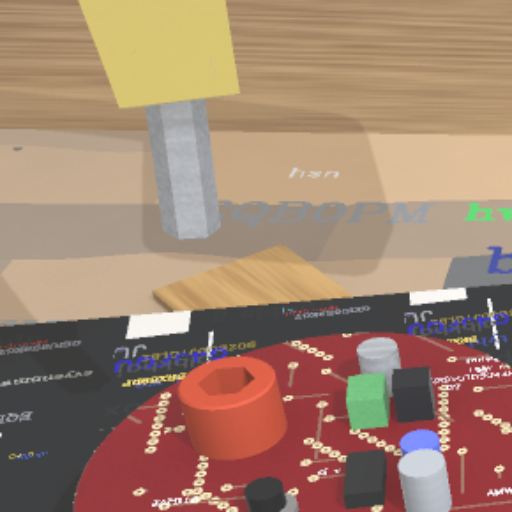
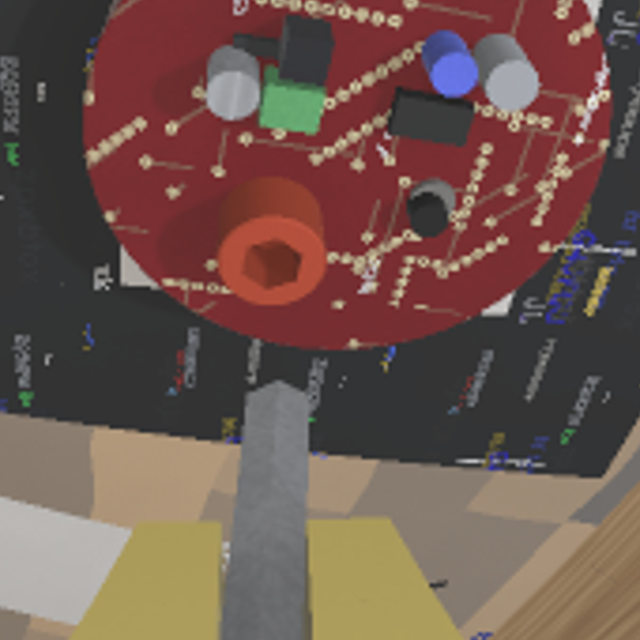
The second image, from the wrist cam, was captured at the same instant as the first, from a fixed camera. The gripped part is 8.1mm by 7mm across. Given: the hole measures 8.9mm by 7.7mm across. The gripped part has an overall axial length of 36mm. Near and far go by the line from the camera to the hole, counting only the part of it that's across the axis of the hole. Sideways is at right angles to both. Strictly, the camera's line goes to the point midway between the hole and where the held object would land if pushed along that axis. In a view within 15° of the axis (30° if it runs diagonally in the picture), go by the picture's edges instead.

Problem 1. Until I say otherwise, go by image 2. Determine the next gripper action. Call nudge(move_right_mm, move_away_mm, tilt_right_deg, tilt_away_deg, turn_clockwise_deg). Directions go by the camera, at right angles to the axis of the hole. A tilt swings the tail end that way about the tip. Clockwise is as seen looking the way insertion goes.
nudge(-0.2, 0.8, 4, 6, 11)
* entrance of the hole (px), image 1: [226, 380]
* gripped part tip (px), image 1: [192, 231]
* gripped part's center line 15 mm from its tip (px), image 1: [180, 139]
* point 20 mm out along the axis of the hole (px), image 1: [198, 277]
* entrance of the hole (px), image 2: [271, 264]
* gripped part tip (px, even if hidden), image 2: [278, 406]
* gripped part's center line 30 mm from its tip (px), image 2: [263, 616]
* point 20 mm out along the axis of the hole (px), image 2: [275, 362]
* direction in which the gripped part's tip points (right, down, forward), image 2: [0.12, -0.51, 0.85]
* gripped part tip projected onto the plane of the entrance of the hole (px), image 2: [272, 259]
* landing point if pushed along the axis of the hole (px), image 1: [231, 380]
